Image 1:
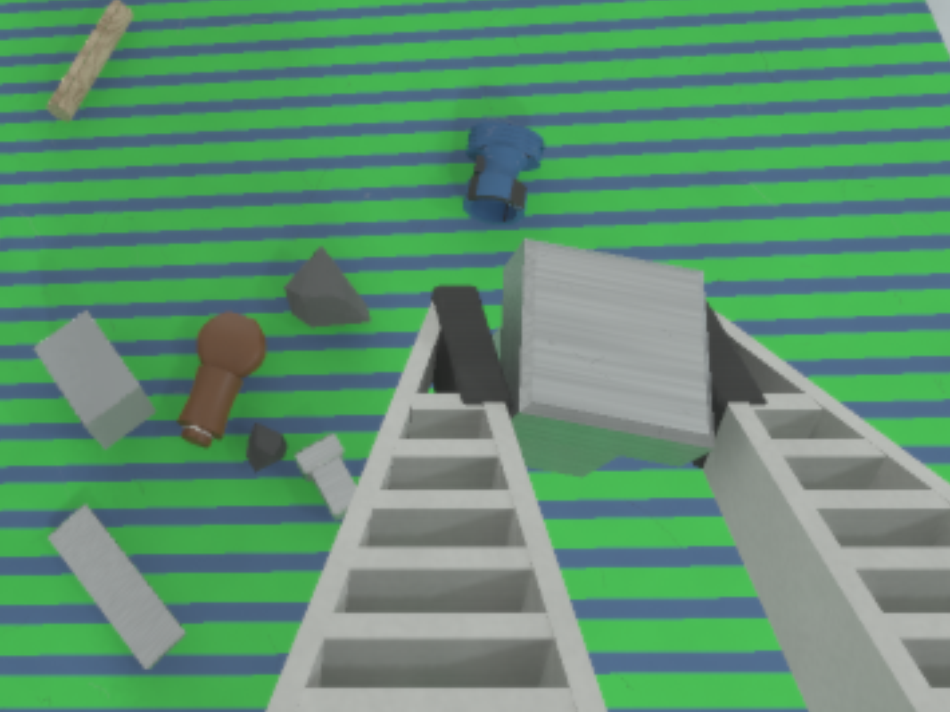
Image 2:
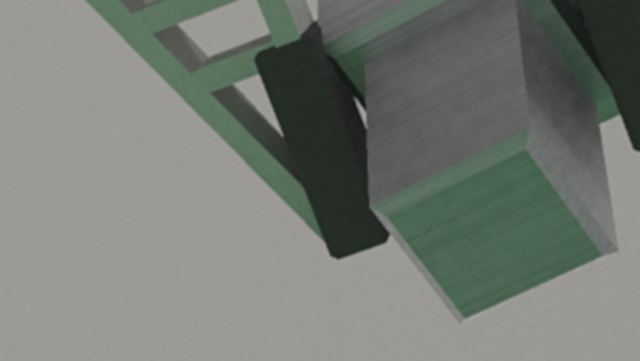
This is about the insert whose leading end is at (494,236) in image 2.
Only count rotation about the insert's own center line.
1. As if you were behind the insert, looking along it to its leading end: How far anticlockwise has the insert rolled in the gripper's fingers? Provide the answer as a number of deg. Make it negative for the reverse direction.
-9.9

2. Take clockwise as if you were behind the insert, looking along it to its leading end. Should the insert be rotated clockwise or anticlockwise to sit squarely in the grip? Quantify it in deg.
Anticlockwise, 9.9 deg

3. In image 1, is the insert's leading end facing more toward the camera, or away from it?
Away
